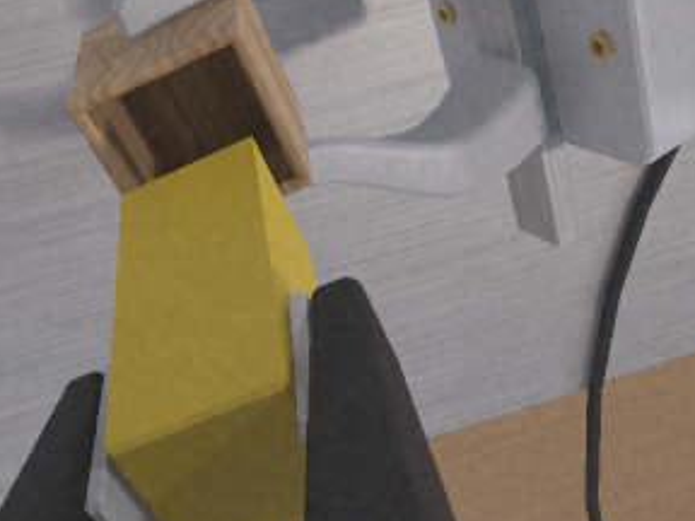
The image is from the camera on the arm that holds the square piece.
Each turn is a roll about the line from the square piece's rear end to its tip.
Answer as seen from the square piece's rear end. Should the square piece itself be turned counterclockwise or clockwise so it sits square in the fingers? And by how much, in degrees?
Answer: 0 degrees
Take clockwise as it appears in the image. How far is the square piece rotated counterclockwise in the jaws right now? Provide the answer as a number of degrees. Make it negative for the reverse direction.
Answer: 0
